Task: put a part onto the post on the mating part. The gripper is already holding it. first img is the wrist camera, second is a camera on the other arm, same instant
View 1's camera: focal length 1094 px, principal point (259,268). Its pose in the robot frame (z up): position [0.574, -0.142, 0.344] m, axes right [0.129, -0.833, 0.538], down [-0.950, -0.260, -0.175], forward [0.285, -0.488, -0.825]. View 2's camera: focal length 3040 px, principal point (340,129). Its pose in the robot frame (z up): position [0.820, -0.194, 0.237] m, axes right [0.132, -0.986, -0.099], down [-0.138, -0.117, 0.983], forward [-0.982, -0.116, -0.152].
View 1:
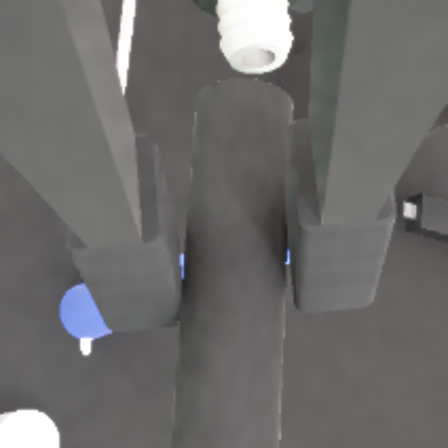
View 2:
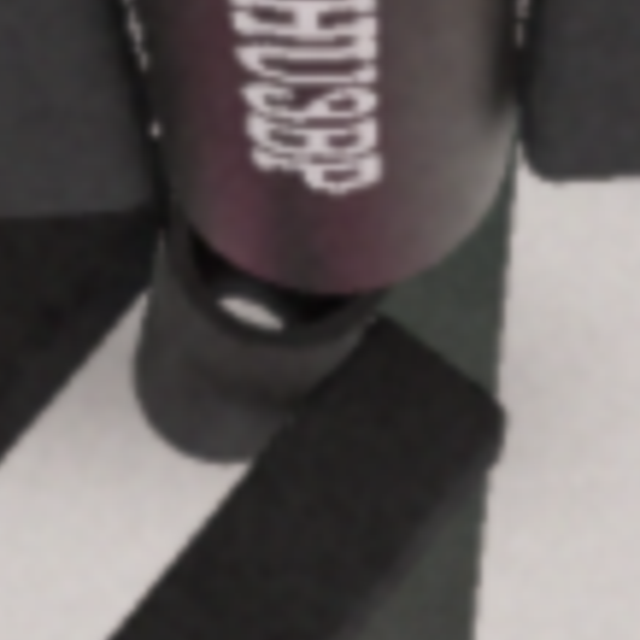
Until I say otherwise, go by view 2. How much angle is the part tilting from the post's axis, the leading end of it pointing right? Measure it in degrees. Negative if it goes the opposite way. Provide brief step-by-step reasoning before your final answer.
Leading end at (284,232)
50 mm back along its center line: (228,364)
If it were straight, that would be at (308,422)
The difference has a component of 74.3 px left
At about 13.36 px/mm, that's 74.3 / 13.36 = 5.6 mm
Its back end leans asin(5.6 / 50) = 6° that way, so its leading end points right
Answer: 6

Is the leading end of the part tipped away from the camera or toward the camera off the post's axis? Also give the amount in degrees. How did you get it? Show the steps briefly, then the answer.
Leading end at (284,232)
50 mm back along its center line: (228,364)
If it were straight, that would be at (308,422)
The difference has a component of 63.7 px away from the camera
At about 13.03 px/mm, that's 63.7 / 13.03 = 4.9 mm
Its back end leans asin(4.9 / 50) = 6° that way, so its leading end points toward the camera
Answer: toward, 6°

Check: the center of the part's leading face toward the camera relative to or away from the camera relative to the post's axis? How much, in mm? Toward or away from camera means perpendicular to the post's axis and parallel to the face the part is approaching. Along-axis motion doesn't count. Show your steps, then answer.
View 2: leading end at (284,232), post at (339,194)
View 1: leading end at (244,101), post at (258,58)
Let g be the gap along the axis, d the offset away from view 2's camera, and s the offset to the right in view 2
s ≈ -3.4 mm
In view 2 it looks 2.0 mm out along the axis: 0.3 g - 0.95 d - 0.03 s = 2.0
In view 1 it looks 5.9 mm out along the axis: 0.86 g + 0.35 d + 0.37 s = 5.9
Solving: g = 8.1 mm, d = 0.6 mm
Answer: away, 0.6 mm

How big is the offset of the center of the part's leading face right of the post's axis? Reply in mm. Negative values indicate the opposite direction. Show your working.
Leading end at (284,232), post at (339,194)
Gap along the axis ≈ 8.0 mm
Pushed straight on, it lands at (280,192)
Its miss has a component of 59.3 px left
Scale that way ≈ 17.67 px/mm
Offset = 59.3 / 17.67 = 3.4 mm
Answer: -3.4
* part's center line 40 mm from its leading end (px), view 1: (229,367)
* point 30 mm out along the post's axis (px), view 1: (279,244)
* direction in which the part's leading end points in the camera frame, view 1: [0.05, -0.94, 0.34]
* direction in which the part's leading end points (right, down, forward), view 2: [0.10, -0.23, -0.97]
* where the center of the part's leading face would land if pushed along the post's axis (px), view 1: (239,53)

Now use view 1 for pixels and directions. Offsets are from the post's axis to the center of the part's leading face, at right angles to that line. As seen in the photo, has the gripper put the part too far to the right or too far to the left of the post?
It has put it too far to the left.
